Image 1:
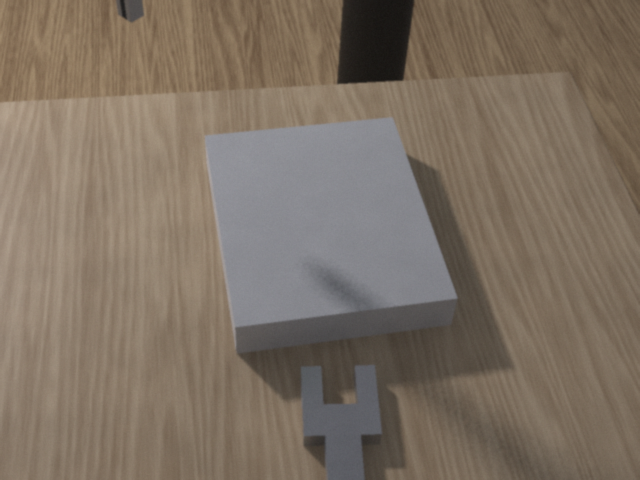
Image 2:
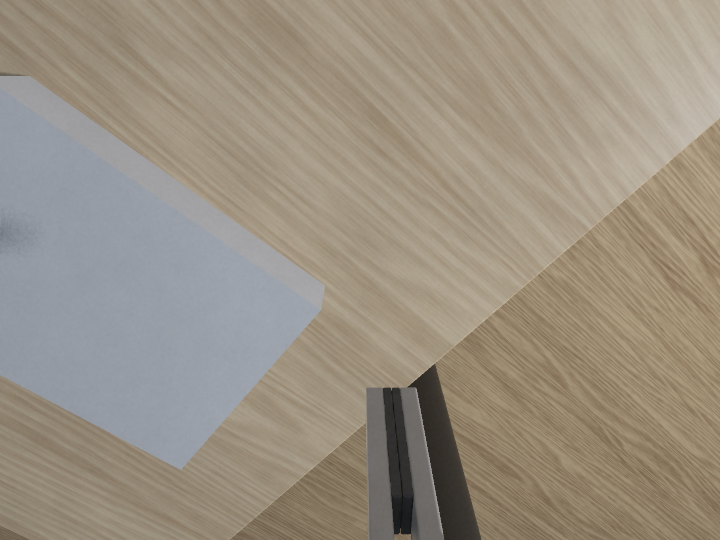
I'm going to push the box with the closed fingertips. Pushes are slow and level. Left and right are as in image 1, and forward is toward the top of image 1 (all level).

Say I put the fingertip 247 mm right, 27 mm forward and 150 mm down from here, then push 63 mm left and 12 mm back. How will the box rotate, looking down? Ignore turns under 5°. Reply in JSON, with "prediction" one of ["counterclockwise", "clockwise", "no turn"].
{"prediction": "counterclockwise"}
